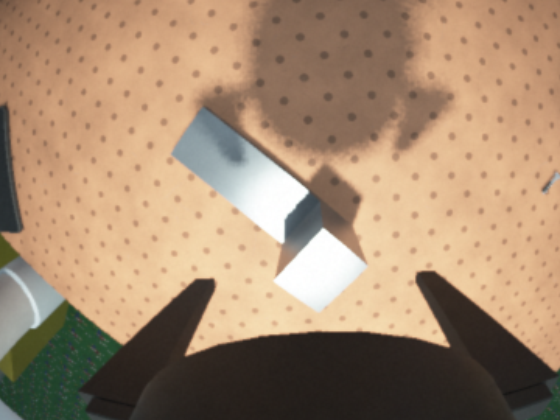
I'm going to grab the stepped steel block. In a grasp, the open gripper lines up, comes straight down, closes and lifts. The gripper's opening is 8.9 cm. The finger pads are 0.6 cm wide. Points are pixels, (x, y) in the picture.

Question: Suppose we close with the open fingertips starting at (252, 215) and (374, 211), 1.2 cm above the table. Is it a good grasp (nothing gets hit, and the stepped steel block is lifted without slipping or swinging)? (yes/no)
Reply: no
